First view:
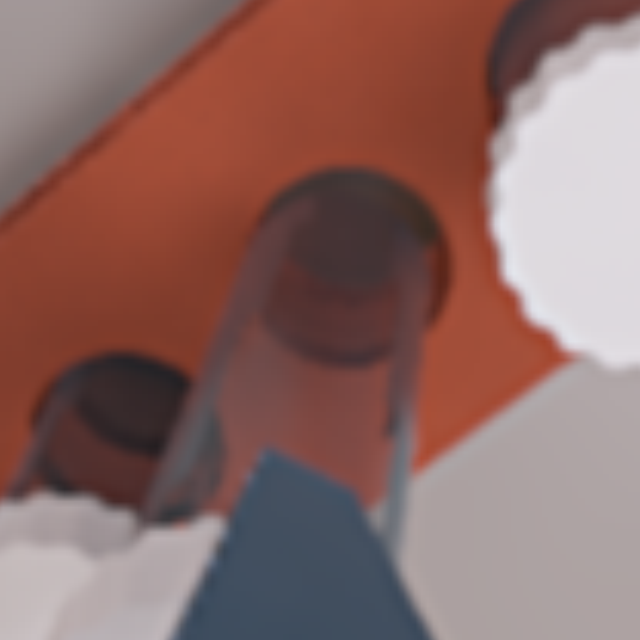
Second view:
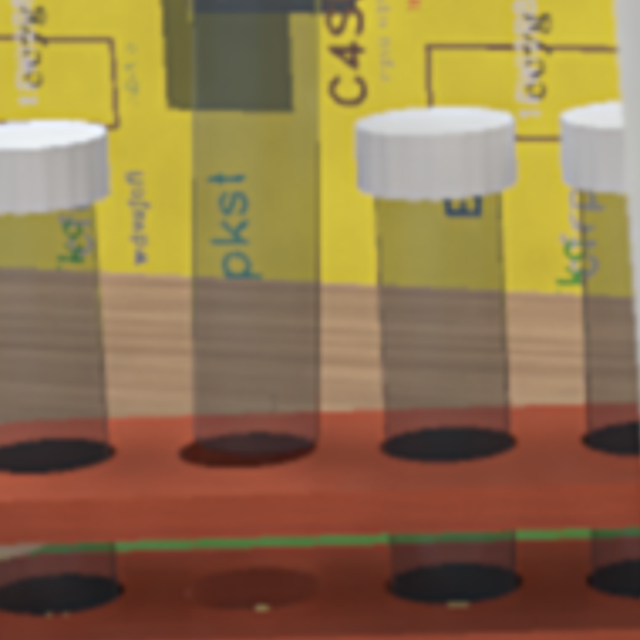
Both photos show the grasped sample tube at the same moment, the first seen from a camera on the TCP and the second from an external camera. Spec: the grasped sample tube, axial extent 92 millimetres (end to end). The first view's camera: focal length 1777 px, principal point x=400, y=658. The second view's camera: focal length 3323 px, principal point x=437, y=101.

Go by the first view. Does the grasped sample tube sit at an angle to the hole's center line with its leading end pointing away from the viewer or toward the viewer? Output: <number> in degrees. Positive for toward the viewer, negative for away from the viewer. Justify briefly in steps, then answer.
Leading end at x=336, y=282
30 mm back along its center line: x=310, y=389
If it were straight, that would be at x=326, y=383
The difference has a component of 7.9 px away from the viewer
At about 10.6 px/mm, that's 7.9 / 10.6 = 0.7 mm
Its back end leans asin(0.7 / 30) = 1° that way, so its leading end points toward the viewer
=> +1
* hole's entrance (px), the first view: x=349, y=269
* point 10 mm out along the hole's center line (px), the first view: x=346, y=299
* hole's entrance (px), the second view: x=246, y=449
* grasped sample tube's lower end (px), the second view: x=256, y=440
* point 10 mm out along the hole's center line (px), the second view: x=243, y=387
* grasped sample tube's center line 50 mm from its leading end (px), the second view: x=255, y=125
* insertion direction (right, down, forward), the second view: [0.04, 0.99, 0.16]
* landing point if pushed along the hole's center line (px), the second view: x=256, y=449
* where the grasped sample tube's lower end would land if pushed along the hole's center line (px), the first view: x=337, y=278
